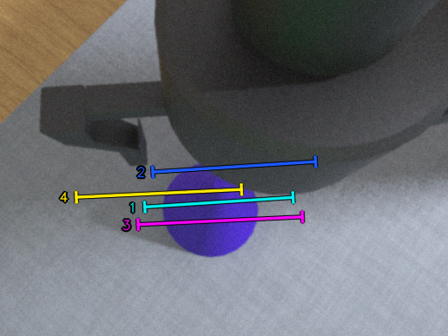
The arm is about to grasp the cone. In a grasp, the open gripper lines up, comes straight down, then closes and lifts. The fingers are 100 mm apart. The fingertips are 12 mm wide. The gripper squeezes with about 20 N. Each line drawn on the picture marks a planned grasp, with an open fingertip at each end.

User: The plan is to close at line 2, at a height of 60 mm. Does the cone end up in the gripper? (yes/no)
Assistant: no
